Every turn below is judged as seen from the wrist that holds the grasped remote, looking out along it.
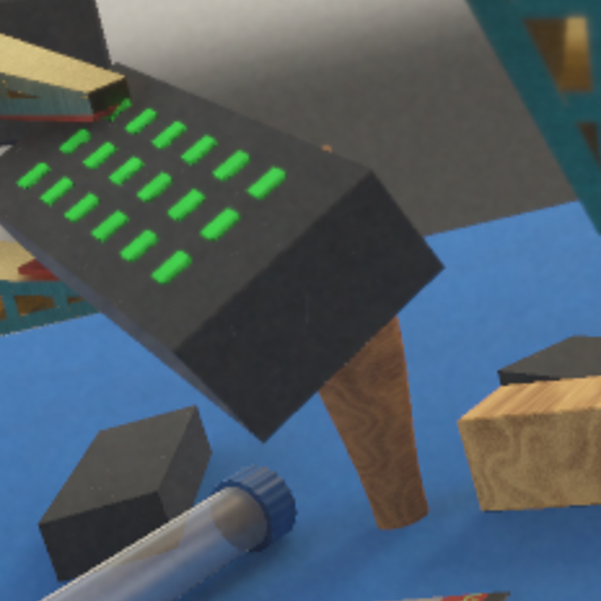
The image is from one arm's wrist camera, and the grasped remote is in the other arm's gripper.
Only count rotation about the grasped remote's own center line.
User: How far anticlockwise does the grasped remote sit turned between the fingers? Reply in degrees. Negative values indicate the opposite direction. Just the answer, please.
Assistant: -27
